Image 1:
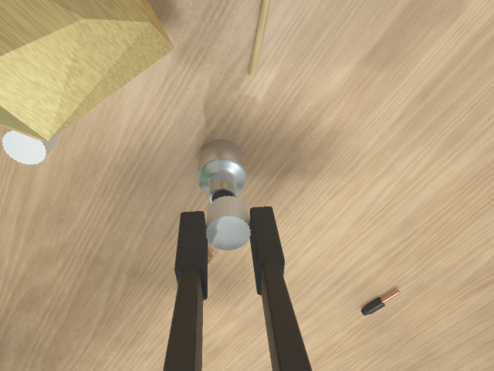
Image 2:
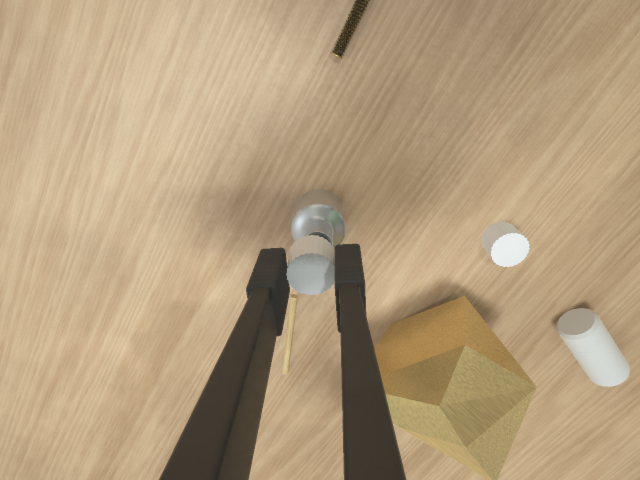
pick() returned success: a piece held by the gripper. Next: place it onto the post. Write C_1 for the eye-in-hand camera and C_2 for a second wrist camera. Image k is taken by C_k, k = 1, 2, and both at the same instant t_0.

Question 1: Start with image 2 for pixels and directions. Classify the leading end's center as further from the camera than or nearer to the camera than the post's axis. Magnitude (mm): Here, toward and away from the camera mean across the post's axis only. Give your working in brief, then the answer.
Image 2: leading end at (312, 255), post at (317, 245)
Image 1: leading end at (227, 212), post at (222, 199)
Let g be the gap along the axis, d the offset away from image 2's camera, and s the offset to the right in image 2
s ≈ -2.1 mm
In image 2 it looks 4.3 mm out along the axis: 0.43 g + 0.9 d + 0.01 s = 4.3
In image 1 it looks 6.4 mm out along the axis: 0.6 g - 0.79 d - 0.09 s = 6.4
Solving: g = 10.2 mm, d = -0.1 mm
Final answer: 0.1 mm nearer

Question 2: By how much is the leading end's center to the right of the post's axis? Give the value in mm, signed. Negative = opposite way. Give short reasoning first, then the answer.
Leading end at (312, 255), post at (317, 245)
Gap along the axis ≈ 10.2 mm
Pushed straight on, it lands at (312, 244)
Its miss has a component of 4.8 px to the left
Scale that way ≈ 2.3 px/mm
Offset = 4.8 / 2.3 = 2.1 mm
Final answer: -2.1

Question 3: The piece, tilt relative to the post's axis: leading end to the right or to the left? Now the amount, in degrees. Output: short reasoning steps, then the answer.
Leading end at (312, 255)
10 mm back along its center line: (311, 268)
If it were straight, that would be at (311, 267)
The difference has a component of 0.6 px to the right
At about 2.55 px/mm, that's 0.6 / 2.55 = 0.2 mm
Its tail end leans asin(0.2 / 10) = 1° that way, so its leading end points to the left
Final answer: 1° left

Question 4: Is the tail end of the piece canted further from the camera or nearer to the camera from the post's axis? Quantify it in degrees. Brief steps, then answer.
Leading end at (312, 255)
10 mm back along its center line: (311, 268)
If it were straight, that would be at (311, 267)
The difference has a component of 1.0 px further from the camera
At about 2.24 px/mm, that's 1.0 / 2.24 = 0.4 mm
Its tail end leans asin(0.4 / 10) = 2° that way, so its leading end points nearer to the camera
Final answer: 2° further
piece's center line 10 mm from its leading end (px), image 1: (228, 226)
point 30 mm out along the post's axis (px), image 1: (224, 243)
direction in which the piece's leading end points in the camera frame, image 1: [-0.08, -0.54, 0.84]
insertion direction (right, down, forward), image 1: [-0.10, -0.58, 0.81]
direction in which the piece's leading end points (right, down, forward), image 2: [-0.02, -0.47, 0.88]
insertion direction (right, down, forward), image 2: [0.00, -0.43, 0.90]
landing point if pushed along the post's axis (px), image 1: (227, 199)
